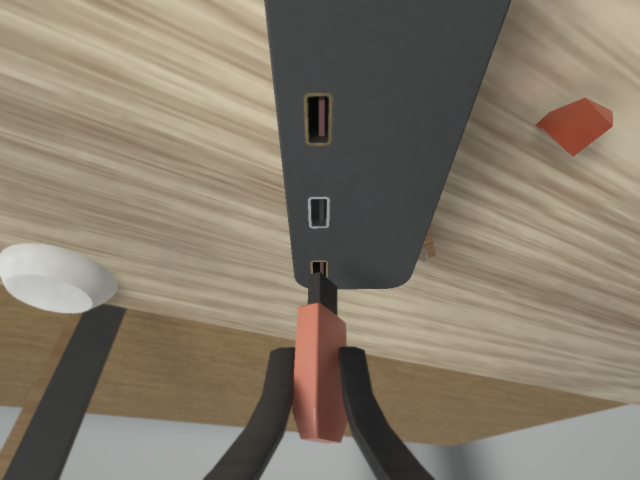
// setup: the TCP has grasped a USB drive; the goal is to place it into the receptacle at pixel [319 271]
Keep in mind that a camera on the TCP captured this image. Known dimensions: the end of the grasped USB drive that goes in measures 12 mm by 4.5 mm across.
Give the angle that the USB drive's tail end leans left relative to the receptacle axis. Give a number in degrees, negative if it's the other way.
+1.5
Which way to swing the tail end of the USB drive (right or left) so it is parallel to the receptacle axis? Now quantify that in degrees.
Right, 1.5 degrees
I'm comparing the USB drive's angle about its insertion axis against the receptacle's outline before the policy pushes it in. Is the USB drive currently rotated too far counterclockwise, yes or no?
Yes.
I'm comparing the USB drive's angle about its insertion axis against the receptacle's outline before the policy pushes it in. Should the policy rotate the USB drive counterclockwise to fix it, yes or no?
No.
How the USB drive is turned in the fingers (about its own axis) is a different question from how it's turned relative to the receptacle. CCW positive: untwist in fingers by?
-29.5°
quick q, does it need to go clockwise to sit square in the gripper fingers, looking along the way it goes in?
yes
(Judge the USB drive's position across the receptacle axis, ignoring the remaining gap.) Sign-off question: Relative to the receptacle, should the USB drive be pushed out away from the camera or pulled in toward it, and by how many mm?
Out away from the camera, 14.4 mm
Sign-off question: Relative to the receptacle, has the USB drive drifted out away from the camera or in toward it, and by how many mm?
In toward the camera, 14.4 mm
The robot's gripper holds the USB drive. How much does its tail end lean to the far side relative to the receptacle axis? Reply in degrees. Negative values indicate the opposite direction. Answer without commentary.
+4.9
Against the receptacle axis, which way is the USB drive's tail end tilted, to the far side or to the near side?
Far side
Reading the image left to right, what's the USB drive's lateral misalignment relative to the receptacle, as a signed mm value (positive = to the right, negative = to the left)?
+1.4 mm
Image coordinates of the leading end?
(323, 280)
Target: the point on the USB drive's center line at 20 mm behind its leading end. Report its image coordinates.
(322, 339)
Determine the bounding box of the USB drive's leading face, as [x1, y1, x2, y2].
[308, 271, 337, 289]
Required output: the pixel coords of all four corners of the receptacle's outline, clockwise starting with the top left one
(312, 261), (326, 261), (325, 280), (313, 280)
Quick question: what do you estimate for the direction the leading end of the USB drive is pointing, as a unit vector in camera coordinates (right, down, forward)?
[0.02, -0.82, 0.57]
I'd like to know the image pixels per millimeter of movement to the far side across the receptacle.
1.5
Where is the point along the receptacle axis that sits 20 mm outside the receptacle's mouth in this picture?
(319, 317)
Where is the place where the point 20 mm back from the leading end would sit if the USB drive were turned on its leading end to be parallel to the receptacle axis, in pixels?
(324, 337)
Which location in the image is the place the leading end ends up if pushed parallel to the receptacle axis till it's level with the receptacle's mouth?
(322, 248)
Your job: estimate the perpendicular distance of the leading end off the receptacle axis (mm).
14.4 mm
